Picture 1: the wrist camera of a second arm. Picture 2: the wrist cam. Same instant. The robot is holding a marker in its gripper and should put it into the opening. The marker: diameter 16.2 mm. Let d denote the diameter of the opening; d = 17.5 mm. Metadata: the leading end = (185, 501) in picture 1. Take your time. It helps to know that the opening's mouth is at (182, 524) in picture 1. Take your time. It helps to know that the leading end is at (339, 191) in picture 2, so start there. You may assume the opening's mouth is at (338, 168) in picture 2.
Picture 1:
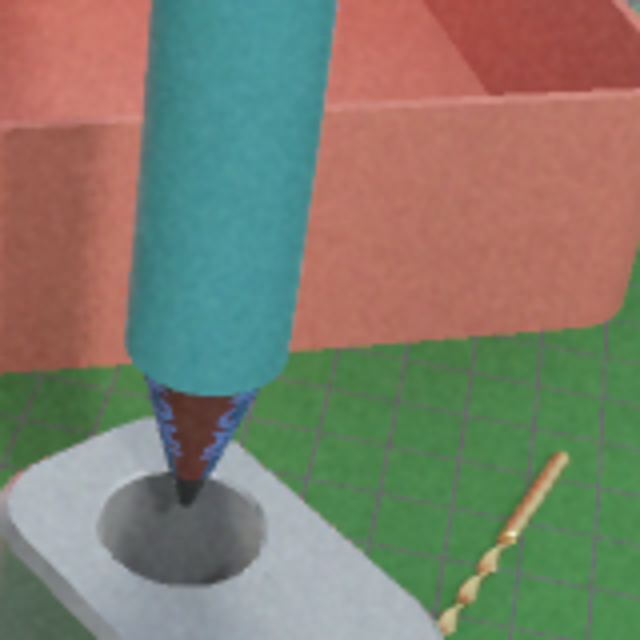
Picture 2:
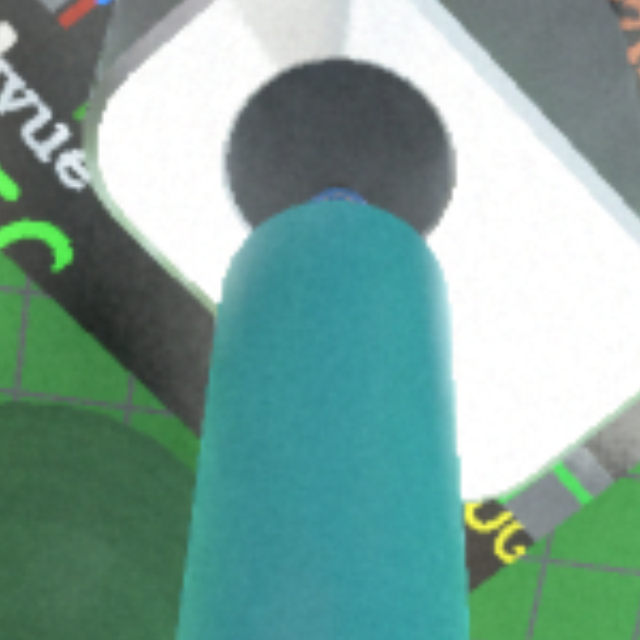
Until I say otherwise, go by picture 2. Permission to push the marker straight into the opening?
Yes. It's lined up and straight, so push it straight in.
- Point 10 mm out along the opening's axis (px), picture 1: (191, 453)
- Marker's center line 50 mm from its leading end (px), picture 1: (235, 84)
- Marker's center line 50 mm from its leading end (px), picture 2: (328, 509)
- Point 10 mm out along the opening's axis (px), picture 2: (337, 218)
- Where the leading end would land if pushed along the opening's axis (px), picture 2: (339, 173)
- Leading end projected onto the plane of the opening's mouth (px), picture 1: (182, 527)
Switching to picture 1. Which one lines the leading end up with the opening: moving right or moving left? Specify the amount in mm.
Left, 0.1 mm
